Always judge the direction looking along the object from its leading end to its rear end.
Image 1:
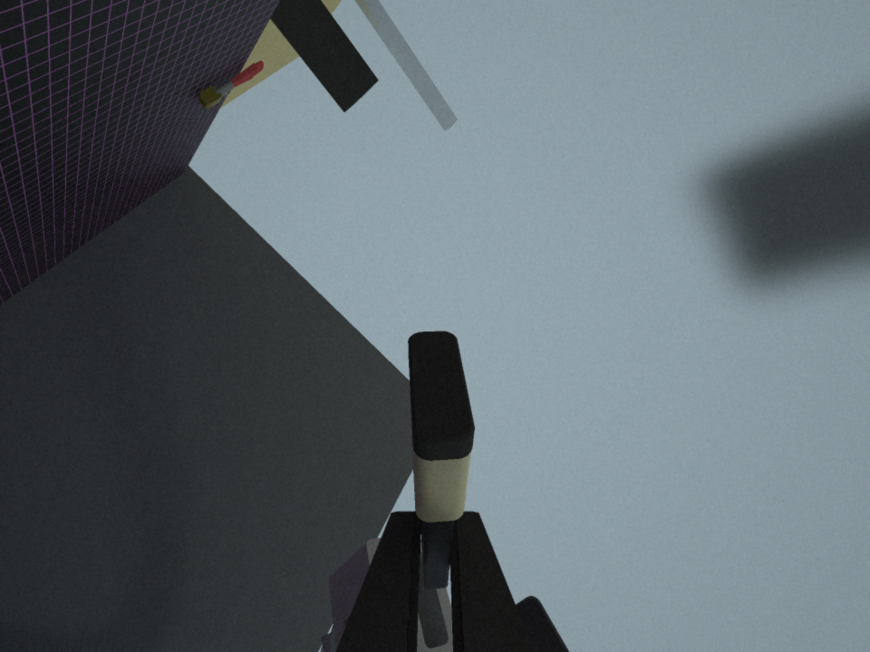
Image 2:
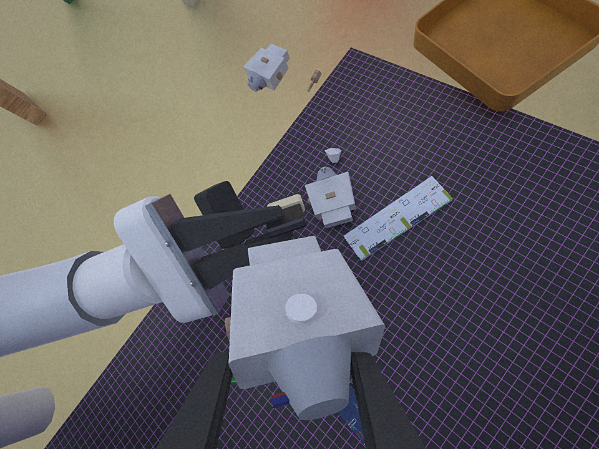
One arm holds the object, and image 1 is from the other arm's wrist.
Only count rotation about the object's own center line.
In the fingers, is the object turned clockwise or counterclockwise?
Clockwise
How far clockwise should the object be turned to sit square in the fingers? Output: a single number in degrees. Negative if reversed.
-3
